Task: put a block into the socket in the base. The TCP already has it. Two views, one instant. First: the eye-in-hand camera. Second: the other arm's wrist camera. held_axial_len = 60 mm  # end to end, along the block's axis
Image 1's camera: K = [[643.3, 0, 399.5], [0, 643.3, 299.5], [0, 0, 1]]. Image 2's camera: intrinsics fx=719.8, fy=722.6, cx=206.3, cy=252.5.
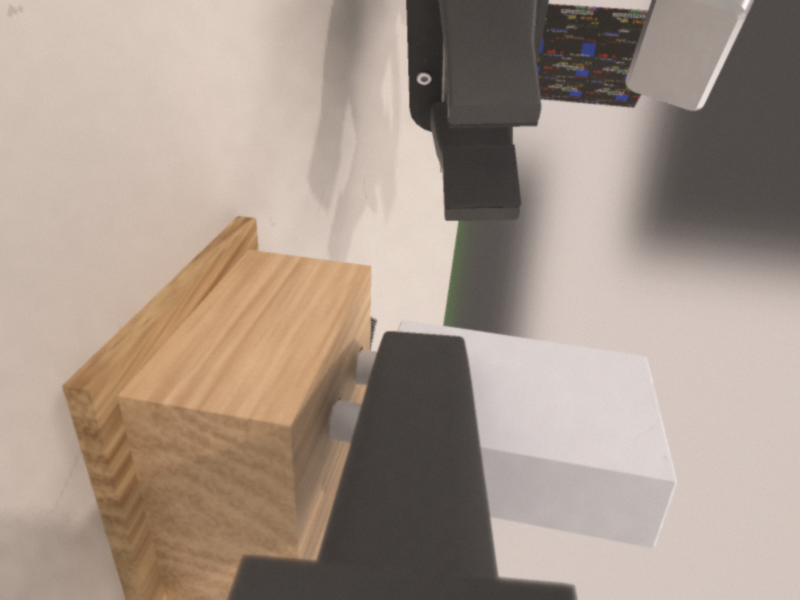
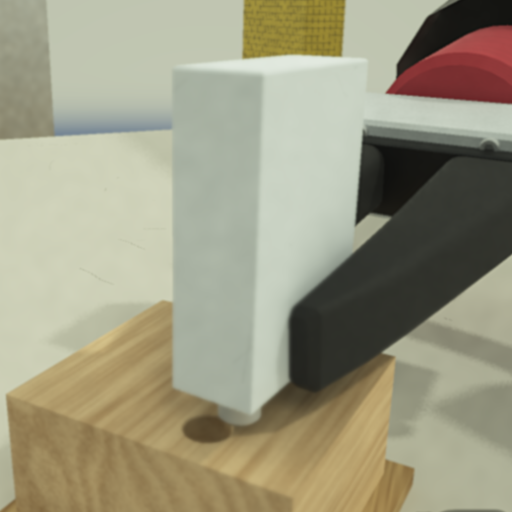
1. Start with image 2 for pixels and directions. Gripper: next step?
Twist the block 3.2° counterclockwise, as seen from its back end. Move the block 6 mm left and 3 mm to the near side. Then slide it straight in.
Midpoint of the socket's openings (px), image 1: (349,389)
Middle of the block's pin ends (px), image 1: (345,391)
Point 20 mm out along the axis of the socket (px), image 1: (442,404)
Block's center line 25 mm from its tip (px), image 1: (468,411)
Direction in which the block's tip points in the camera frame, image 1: [-0.98, -0.14, 0.15]
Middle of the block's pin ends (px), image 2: (264,394)
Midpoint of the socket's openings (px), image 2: (232,404)
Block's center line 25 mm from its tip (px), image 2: (270,267)
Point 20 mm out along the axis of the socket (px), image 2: (235,303)
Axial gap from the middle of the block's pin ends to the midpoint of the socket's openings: 1 mm
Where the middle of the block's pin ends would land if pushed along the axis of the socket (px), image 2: (264,397)
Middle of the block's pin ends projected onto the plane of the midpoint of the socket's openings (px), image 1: (342,390)
